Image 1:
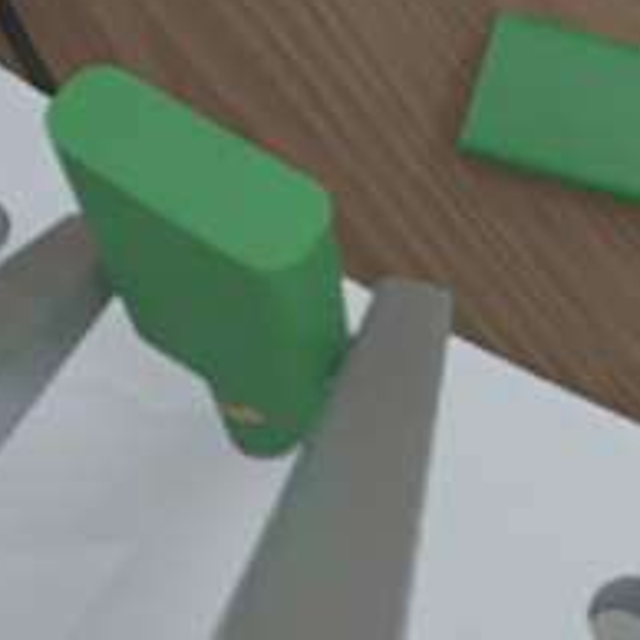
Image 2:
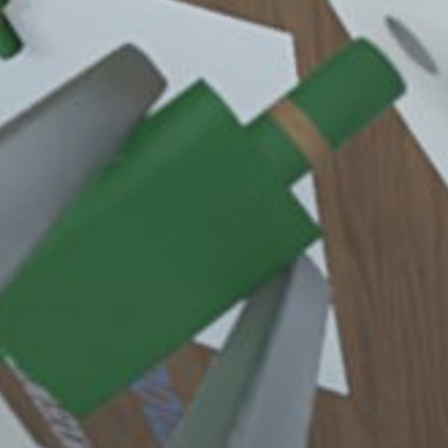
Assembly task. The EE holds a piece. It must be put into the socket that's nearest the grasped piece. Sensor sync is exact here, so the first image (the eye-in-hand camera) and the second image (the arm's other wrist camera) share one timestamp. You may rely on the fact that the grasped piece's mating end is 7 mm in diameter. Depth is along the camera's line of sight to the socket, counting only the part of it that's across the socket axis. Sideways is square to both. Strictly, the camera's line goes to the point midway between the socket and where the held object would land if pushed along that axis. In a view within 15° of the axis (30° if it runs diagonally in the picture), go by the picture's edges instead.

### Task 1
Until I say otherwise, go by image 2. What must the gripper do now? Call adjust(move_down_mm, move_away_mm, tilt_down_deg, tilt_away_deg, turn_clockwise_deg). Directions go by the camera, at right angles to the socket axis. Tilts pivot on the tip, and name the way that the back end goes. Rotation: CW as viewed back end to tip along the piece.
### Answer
adjust(0.4, 1.2, 0, 0, 0)
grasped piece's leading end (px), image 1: x=265, y=421
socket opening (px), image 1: x=266, y=423
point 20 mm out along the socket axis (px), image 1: x=234, y=330
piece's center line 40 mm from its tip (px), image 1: x=187, y=186
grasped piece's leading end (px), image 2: x=383, y=63
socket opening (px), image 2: x=410, y=46
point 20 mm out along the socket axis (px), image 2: x=244, y=180
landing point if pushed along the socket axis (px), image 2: x=410, y=41
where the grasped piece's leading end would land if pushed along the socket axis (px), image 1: x=270, y=435
